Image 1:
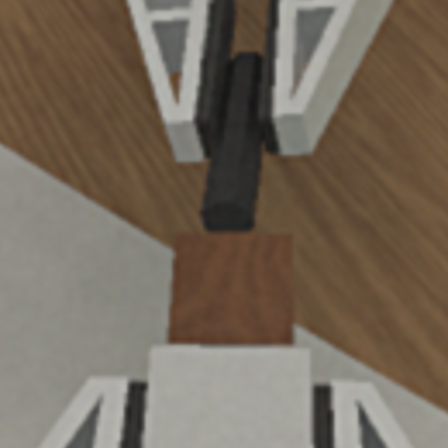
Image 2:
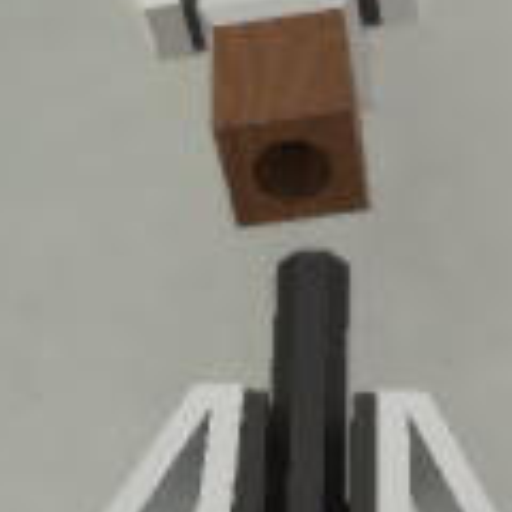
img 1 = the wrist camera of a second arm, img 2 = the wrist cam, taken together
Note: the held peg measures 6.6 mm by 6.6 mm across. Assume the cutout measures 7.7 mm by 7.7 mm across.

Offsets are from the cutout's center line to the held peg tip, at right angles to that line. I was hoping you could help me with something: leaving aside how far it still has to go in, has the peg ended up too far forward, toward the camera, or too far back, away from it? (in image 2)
back

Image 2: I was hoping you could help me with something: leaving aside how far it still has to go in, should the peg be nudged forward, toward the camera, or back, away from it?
forward

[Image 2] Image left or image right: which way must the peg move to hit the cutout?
Image left

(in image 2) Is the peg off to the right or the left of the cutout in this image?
The right

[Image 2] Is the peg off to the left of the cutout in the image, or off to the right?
It's off to the right.

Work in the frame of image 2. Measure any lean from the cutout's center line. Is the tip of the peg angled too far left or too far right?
Too far right

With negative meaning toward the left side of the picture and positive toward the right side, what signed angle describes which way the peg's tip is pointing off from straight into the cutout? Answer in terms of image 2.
+4°

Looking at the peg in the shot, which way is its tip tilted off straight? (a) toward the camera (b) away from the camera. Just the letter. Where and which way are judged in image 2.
a
